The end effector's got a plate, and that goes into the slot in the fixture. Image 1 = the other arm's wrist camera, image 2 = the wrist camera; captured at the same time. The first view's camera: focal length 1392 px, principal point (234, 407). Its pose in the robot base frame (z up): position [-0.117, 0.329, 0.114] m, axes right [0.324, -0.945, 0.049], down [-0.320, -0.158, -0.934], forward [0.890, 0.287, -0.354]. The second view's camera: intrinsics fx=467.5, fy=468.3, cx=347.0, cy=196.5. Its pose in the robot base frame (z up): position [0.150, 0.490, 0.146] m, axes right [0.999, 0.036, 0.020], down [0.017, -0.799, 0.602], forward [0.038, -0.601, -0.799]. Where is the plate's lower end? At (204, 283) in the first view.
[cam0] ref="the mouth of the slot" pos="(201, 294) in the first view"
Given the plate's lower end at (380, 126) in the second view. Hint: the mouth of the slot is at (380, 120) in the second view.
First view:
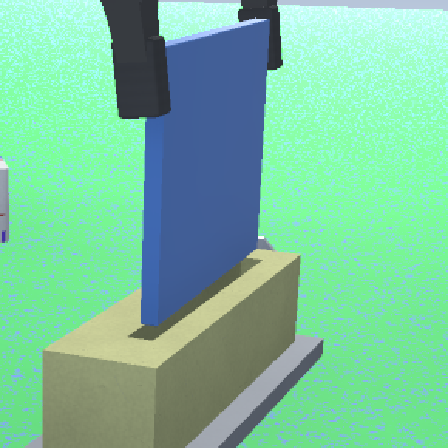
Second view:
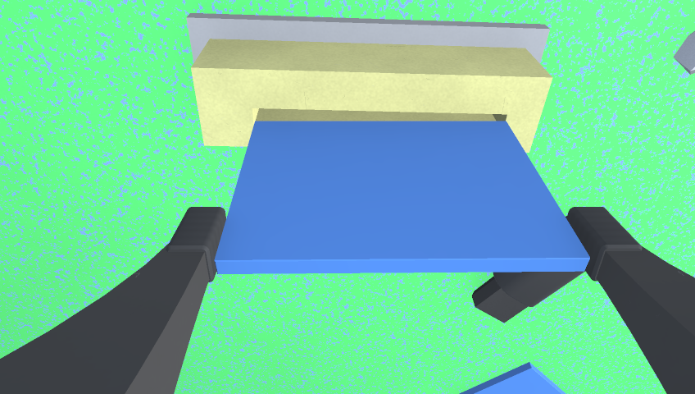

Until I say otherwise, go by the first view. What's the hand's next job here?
It's lined up and straight, so push it straight in.
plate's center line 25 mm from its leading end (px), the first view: (209, 170)
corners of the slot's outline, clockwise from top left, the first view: (126, 336), (241, 256), (263, 259), (152, 340)
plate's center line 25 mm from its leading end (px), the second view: (389, 177)
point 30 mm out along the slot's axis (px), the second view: (390, 181)
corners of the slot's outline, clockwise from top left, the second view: (252, 108), (507, 114), (502, 132), (253, 126)
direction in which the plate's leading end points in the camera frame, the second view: [-0.02, -0.60, 0.80]
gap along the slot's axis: 2.7 mm
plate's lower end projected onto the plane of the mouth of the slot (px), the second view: (380, 122)
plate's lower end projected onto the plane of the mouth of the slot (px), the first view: (204, 294)
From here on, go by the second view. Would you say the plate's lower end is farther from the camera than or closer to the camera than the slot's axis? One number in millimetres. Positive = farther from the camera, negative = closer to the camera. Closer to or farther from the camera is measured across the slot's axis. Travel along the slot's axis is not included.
0.5
